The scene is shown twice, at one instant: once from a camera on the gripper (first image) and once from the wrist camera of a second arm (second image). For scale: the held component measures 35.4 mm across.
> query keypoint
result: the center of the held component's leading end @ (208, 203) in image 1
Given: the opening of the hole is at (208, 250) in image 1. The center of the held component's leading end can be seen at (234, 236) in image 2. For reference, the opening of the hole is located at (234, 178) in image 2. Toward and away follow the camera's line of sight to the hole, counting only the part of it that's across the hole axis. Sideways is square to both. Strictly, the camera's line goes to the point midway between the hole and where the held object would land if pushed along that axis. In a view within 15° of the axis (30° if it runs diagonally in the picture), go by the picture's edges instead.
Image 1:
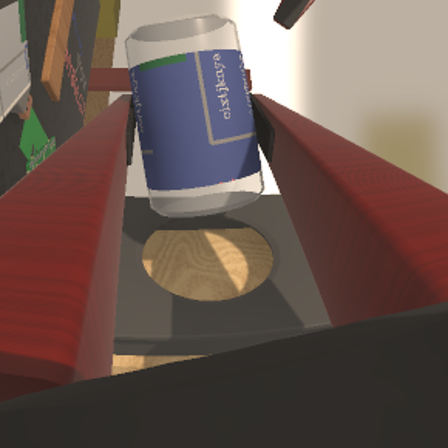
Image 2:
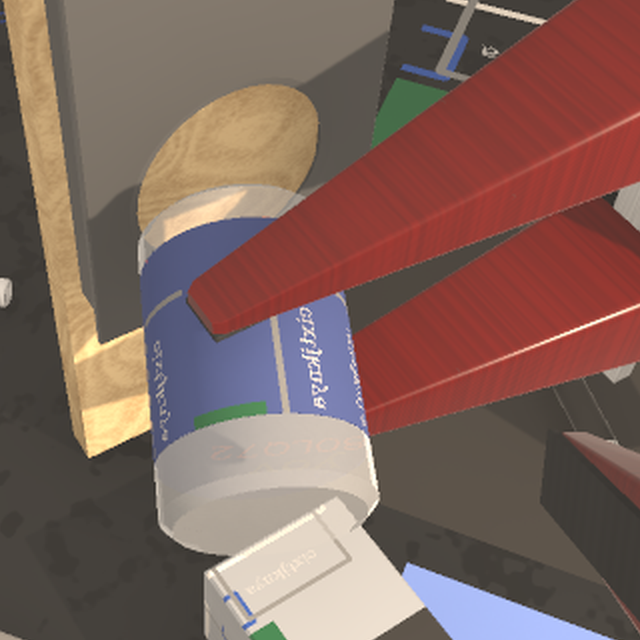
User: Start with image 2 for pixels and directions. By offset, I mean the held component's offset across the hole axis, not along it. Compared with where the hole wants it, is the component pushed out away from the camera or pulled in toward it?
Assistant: Pulled in
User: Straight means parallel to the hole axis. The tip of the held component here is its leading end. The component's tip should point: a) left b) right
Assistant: a
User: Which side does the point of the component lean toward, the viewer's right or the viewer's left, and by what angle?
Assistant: The viewer's right, 26°
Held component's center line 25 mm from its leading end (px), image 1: (195, 124)
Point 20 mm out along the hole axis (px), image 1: (211, 198)
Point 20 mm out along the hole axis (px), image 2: (291, 246)
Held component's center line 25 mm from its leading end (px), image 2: (249, 357)
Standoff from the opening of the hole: 13 mm
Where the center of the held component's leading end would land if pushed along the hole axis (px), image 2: (199, 192)
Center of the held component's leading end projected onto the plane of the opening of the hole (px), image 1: (206, 235)
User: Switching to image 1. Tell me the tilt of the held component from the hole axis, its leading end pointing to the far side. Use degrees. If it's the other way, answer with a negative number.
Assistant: -23
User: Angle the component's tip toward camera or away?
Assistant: away
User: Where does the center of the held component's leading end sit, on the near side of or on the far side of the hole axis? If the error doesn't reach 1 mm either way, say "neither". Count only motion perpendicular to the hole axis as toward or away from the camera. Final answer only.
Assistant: Far side
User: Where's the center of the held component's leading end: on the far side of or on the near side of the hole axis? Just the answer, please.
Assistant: Far side
